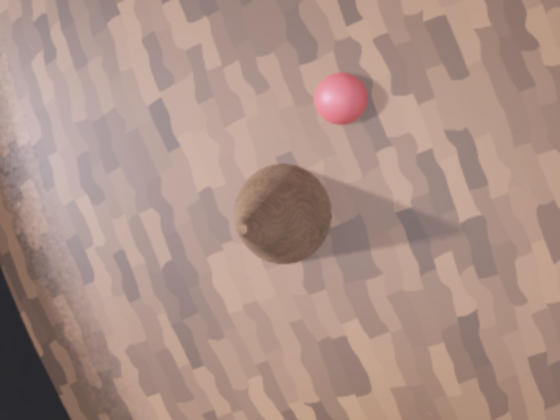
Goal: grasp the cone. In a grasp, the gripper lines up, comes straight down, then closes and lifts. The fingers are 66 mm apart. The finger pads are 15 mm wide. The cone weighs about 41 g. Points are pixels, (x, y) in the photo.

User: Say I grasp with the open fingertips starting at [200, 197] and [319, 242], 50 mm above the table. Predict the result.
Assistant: It's held firmly, and lifts cleanly.
